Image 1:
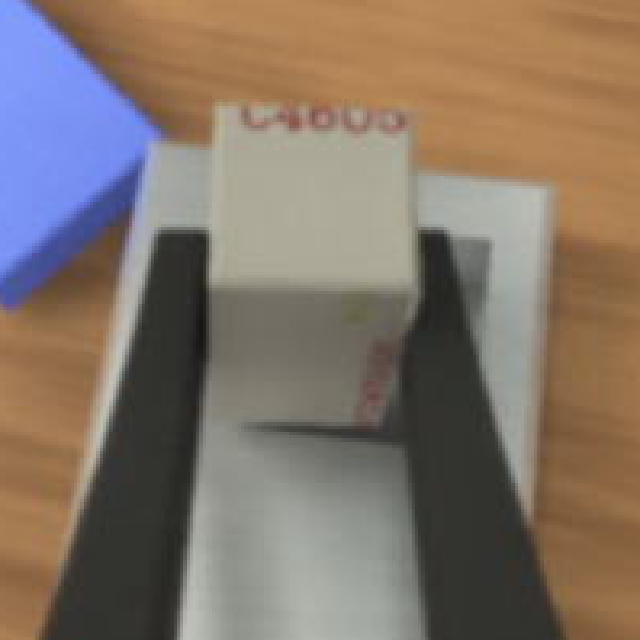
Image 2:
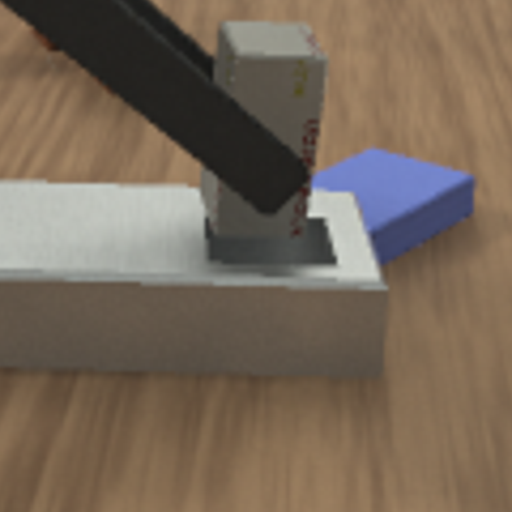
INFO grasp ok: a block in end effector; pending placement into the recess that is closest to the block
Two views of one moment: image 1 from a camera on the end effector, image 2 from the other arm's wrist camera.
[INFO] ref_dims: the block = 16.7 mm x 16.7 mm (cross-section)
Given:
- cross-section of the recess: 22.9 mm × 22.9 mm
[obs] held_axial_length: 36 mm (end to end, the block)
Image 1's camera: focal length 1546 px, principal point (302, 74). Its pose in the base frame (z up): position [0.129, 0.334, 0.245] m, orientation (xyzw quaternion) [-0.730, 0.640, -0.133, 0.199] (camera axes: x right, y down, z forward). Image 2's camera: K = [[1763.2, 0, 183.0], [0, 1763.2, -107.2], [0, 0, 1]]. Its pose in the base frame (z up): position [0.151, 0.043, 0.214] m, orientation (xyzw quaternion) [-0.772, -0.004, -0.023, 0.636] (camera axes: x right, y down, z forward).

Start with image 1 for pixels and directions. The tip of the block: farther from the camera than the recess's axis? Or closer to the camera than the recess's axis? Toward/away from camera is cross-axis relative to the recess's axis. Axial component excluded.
Closer
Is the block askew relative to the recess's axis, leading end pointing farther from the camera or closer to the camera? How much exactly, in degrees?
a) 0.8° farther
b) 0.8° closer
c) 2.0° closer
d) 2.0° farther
c
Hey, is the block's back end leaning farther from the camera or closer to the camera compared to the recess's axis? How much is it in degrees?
2.0° farther
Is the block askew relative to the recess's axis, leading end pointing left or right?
Left
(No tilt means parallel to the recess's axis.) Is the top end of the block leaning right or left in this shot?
Right.
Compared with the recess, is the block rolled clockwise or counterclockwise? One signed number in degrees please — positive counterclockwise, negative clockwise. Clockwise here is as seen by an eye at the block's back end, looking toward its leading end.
+8.1
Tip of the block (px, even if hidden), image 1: (294, 345)
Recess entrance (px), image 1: (370, 330)
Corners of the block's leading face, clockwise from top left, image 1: (219, 273), (368, 277), (371, 421), (215, 418)
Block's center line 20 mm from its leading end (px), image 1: (304, 267)
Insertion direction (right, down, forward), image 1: [0.06, 0.46, 0.88]
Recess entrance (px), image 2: (268, 239)
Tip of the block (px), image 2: (250, 216)
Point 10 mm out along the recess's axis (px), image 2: (271, 187)
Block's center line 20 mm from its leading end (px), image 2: (263, 117)
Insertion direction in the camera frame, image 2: [-0.04, 0.98, 0.19]
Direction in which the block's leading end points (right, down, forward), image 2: [-0.11, 0.95, 0.29]
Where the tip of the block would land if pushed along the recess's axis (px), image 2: (249, 223)
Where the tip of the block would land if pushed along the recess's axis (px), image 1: (294, 350)
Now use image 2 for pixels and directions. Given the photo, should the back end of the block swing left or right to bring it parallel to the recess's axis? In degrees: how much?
4.3° left
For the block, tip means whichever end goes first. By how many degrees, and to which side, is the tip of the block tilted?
4.3° to the left
